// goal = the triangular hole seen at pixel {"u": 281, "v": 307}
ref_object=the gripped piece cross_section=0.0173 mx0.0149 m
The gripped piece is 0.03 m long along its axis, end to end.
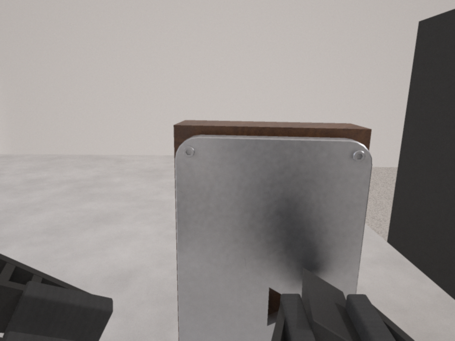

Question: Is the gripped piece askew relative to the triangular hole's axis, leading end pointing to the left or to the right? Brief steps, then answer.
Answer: Leading end at (315, 289)
20 mm back along its center line: (323, 323)
If it were straight, that would be at (329, 326)
The difference has a component of 4.7 px to the left
At about 3.2 px/mm, that's 4.7 / 3.2 = 1.5 mm
Its rear end leans asin(1.5 / 20) = 4° that way, so its leading end points to the right
Answer: Right
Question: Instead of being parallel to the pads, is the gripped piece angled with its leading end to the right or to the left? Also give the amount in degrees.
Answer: Right, 8°
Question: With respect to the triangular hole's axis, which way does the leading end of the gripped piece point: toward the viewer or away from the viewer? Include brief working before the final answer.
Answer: If it were straight, the gripped piece would be seen about 36° from end-on
It's seen about 31° from end-on
Its rear end leans 36 - 31 = 5° toward the viewer, so its leading end points away from the viewer
Answer: Away
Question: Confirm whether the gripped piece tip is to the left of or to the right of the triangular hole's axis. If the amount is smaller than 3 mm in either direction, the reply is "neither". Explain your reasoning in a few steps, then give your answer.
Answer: Leading end at (315, 289), triangular hole at (281, 307)
Gap along the axis ≈ 5.9 mm
Pushed straight in, it lands at (312, 280)
Its miss has a component of 37.0 px to the right
Scale that way ≈ 2.5 px/mm
Offset = 37.0 / 2.5 = 14.8 mm
Answer: Right
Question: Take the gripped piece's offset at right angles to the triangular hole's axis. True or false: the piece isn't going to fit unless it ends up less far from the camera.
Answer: False
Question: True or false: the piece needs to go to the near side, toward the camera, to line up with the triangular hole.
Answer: False
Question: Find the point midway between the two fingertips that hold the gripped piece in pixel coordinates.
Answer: (321, 311)
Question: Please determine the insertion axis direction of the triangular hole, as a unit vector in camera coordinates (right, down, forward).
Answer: [0.06, -0.23, 0.97]
